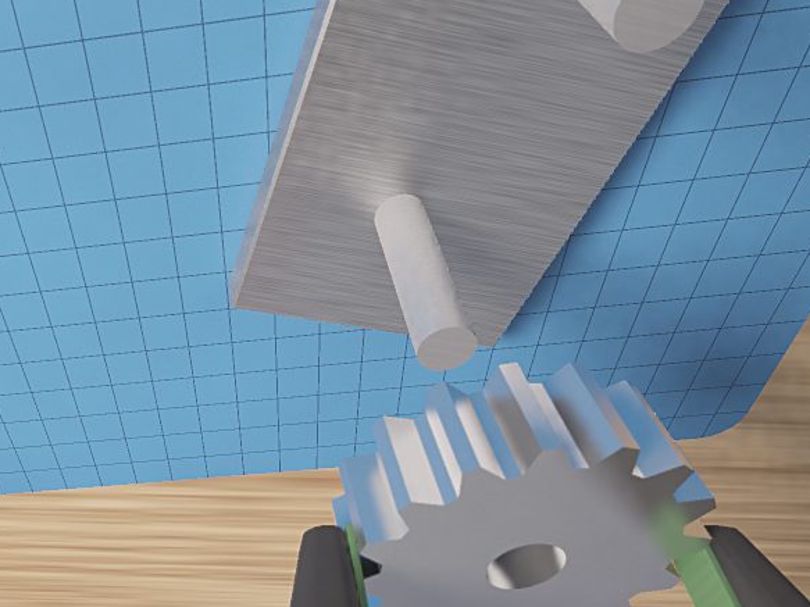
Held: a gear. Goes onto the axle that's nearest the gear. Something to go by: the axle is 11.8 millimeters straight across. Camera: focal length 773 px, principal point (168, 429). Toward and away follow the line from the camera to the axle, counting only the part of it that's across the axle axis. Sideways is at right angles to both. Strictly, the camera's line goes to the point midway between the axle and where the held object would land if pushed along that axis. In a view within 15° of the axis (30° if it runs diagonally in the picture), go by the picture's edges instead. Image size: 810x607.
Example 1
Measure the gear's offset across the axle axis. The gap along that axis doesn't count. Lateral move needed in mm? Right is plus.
0.8 mm

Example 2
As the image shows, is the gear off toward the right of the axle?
No

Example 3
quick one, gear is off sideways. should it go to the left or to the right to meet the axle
to the right

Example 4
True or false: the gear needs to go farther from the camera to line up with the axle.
False

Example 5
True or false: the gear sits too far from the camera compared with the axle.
True

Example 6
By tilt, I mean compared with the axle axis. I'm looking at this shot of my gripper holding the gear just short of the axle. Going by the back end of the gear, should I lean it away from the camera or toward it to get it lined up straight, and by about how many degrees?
Away from the camera, 3°

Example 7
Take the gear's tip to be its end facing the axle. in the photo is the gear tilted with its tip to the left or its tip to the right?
left
